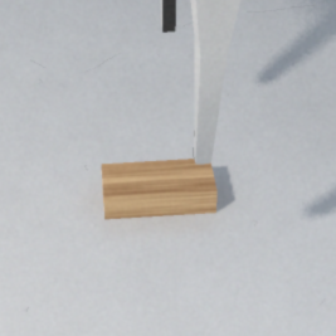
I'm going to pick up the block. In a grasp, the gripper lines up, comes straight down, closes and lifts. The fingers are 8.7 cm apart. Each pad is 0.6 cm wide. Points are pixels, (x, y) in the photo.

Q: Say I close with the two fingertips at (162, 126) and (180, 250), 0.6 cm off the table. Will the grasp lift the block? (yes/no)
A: yes
